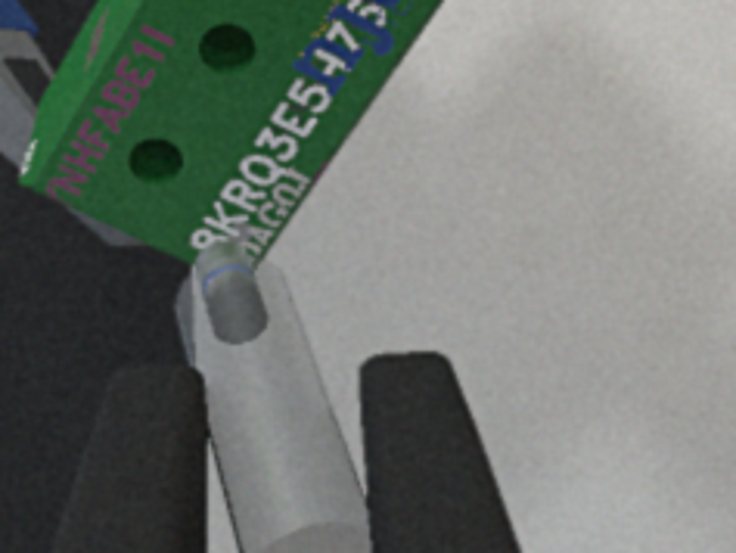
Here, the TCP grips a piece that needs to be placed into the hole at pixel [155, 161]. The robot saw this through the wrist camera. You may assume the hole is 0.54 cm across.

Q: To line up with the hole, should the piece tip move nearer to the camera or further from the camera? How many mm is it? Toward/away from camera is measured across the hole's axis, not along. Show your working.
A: Tip at [221, 260], hole at [155, 161]
Gap along the axis ≈ 19.4 mm
Pushed straight in, it lands at [225, 147]
Its miss has a component of 19.1 px nearer to the camera
Scale that way ≈ 8.77 px/mm
Offset = 19.1 / 8.77 = 2.2 mm
So: Further, 2.2 mm
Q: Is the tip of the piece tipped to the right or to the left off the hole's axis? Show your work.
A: Tip at [221, 260]
30 mm back along its center line: [305, 533]
If it were straight, that would be at [212, 506]
The difference has a component of 96.5 px to the right
At about 14.2 px/mm, that's 96.5 / 14.2 = 6.8 mm
Its back end leans asin(6.8 / 30) = 13° that way, so its tip points to the left
So: Left
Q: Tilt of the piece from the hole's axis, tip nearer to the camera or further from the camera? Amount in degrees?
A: Nearer, 6°
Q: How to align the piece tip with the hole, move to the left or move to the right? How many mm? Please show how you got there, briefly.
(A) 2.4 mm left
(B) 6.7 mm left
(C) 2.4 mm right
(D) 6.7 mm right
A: Tip at [221, 260], hole at [155, 161]
Gap along the axis ≈ 19.4 mm
Pushed straight in, it lands at [225, 147]
Its miss has a component of 68.0 px to the right
Scale that way ≈ 10.2 px/mm
Offset = 68.0 / 10.2 = 6.7 mm
So: B
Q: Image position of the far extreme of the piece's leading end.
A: [218, 281]
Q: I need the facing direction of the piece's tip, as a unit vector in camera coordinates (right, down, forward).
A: [-0.23, -0.57, 0.79]
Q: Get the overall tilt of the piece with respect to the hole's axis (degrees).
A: 14°
